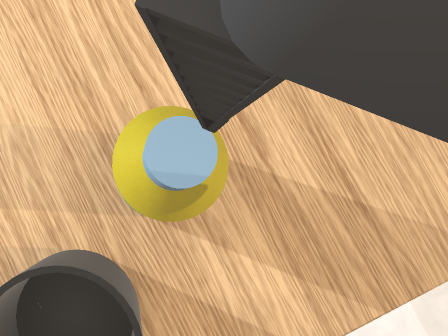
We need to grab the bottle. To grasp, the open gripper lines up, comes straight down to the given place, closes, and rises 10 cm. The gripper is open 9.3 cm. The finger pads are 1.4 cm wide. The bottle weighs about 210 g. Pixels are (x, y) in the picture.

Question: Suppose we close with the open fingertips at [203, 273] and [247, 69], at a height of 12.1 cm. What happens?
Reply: A finger catches its edge, and pushes it aside.
